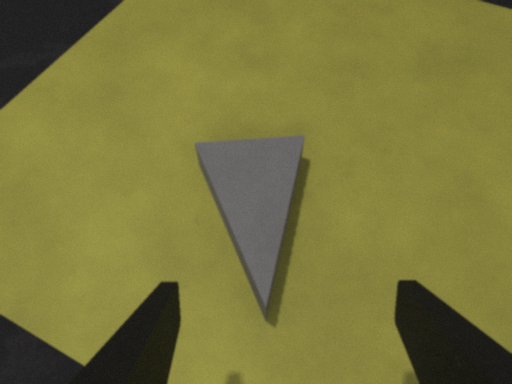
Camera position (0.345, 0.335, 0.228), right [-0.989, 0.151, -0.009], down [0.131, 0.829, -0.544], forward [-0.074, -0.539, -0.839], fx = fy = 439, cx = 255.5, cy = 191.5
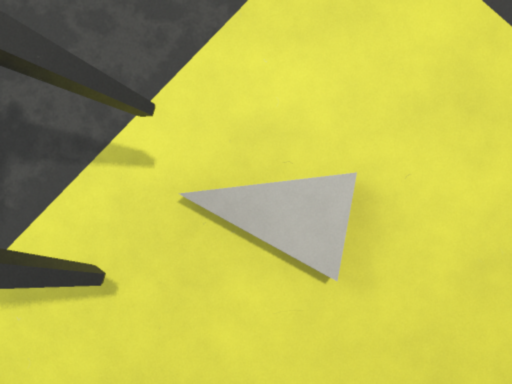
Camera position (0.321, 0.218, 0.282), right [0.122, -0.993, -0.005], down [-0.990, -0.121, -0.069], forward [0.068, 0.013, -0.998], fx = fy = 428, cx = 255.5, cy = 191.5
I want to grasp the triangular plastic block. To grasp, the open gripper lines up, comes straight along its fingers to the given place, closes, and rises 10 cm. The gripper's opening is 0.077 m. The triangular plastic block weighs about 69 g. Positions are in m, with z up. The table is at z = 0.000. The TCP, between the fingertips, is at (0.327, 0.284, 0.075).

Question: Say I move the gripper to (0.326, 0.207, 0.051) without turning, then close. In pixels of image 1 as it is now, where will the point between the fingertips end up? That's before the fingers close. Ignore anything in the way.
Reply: (257, 166)

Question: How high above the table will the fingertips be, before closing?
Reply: 0.051 m

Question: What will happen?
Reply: The fingers miss it, and close on air.
